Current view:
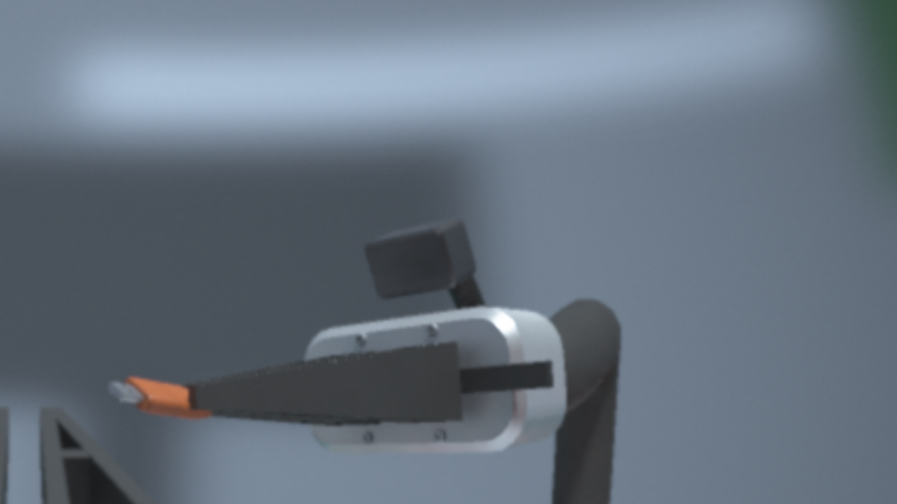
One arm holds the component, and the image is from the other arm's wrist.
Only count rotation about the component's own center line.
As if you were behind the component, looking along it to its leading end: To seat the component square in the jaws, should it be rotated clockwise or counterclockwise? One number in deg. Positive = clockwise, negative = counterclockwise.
31
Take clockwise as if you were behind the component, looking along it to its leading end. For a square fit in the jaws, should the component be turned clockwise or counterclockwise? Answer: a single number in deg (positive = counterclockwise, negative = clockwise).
-31
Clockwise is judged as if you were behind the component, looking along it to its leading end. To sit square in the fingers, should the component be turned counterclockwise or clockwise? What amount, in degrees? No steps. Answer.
Clockwise, 31 degrees
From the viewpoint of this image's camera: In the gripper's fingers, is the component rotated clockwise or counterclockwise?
Clockwise
